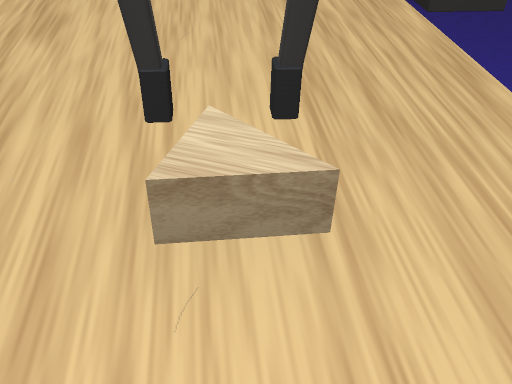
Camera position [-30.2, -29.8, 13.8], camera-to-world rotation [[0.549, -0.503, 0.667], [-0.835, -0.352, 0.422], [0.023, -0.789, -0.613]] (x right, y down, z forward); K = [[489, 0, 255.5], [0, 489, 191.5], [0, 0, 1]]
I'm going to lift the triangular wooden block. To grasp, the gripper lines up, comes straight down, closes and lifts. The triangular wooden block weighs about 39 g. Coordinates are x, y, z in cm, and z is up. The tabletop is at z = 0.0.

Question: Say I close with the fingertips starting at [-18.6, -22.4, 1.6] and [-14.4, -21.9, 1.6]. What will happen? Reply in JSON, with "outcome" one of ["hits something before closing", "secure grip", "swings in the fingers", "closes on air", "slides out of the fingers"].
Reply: {"outcome": "secure grip"}
